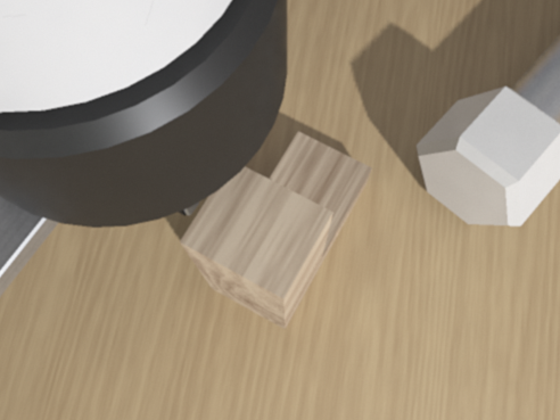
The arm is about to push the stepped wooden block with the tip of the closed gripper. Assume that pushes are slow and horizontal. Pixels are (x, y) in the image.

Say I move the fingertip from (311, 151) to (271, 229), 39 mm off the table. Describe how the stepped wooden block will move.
It slides along with almost no turn.
